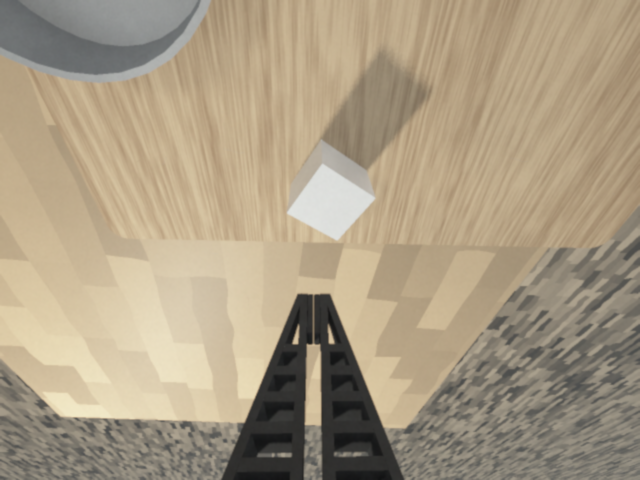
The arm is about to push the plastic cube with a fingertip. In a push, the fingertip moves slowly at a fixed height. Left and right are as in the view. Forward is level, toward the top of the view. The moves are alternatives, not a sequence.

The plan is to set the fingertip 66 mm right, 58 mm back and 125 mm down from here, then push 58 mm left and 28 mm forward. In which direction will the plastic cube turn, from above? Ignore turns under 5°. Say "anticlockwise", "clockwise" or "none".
clockwise

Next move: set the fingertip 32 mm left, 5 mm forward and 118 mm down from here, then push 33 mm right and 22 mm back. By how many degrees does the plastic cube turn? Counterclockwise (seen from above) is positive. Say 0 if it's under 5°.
0

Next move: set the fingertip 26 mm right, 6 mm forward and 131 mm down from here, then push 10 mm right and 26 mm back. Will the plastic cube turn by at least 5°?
Yes.

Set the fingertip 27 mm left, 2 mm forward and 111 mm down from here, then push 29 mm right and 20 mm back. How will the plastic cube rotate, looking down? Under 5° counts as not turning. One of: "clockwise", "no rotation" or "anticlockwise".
no rotation

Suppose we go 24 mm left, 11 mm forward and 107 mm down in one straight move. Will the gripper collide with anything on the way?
No
